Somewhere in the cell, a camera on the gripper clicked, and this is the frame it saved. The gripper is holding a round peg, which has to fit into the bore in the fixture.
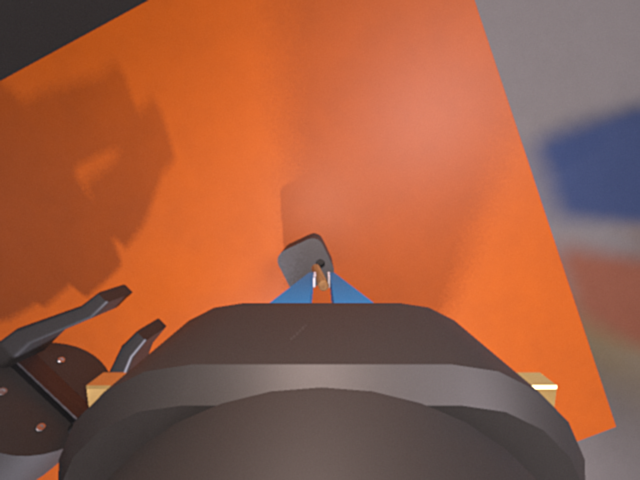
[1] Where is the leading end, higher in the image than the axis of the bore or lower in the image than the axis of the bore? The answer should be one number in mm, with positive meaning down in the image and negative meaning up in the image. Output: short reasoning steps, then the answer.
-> Leading end at [315, 268], bore at [320, 263]
Gap along the axis ≈ 18.2 mm
Pushed straight in, it lands at [315, 263]
Its miss has a component of 0.9 px up in the image
Scale that way ≈ 1.06 px/mm
Offset = 0.9 / 1.06 = 0.8 mm
Answer: -0.8
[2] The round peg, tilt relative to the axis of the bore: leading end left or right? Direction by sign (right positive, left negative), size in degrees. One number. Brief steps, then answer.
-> Leading end at [315, 268]
50 mm back along its center line: [323, 285]
If it were straight, that would be at [313, 286]
The difference has a component of 10.1 px right
At about 1.52 px/mm, that's 10.1 / 1.52 = 6.6 mm
Its tail end leans asin(6.6 / 50) = 8° that way, so its leading end points left
Answer: -8
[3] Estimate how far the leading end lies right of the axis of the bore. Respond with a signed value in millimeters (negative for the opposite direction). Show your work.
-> Leading end at [315, 268], bore at [320, 263]
Gap along the axis ≈ 18.2 mm
Pushed straight in, it lands at [315, 263]
Its miss has a component of 4.3 px left
Scale that way ≈ 1.09 px/mm
Offset = 4.3 / 1.09 = 3.9 mm
Answer: -3.9
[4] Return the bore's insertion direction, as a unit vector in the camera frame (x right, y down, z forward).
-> [0.00, -0.15, 0.99]
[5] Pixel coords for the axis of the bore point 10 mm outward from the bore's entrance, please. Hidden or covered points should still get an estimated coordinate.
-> [320, 266]
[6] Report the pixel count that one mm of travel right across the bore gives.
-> 1.1
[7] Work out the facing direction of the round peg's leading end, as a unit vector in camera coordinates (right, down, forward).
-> [-0.13, -0.14, 0.98]
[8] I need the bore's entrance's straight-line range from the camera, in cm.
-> 23.8 cm
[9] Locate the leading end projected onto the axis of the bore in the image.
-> [320, 268]
